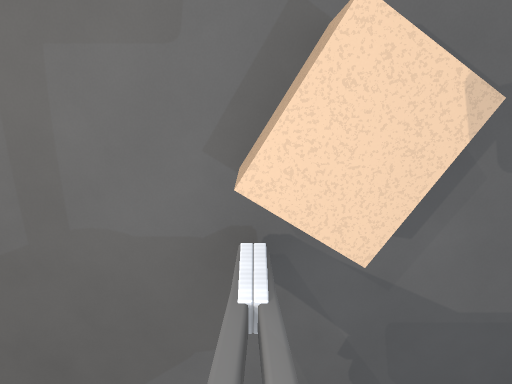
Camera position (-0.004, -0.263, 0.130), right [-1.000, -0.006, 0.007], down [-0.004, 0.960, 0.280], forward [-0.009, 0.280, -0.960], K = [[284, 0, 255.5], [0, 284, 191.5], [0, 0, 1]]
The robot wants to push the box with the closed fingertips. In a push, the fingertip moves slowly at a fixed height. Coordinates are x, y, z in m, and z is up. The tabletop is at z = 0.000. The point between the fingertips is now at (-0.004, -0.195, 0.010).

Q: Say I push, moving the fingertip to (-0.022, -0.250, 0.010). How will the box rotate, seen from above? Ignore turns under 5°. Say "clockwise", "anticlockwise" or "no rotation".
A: clockwise

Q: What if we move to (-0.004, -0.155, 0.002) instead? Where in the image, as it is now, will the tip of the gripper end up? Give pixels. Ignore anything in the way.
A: (253, 318)

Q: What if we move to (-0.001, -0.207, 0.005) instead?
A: (245, 231)
